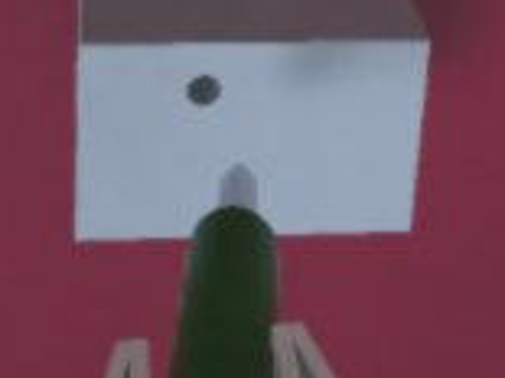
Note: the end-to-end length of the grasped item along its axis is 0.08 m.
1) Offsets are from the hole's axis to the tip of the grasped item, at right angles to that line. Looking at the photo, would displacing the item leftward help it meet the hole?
Yes
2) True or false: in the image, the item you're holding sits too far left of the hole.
False
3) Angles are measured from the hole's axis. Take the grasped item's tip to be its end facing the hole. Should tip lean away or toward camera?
toward
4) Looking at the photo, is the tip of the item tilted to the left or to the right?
To the right.
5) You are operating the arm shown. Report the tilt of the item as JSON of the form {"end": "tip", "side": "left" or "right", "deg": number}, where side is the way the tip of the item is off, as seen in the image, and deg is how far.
{"end": "tip", "side": "right", "deg": 6}
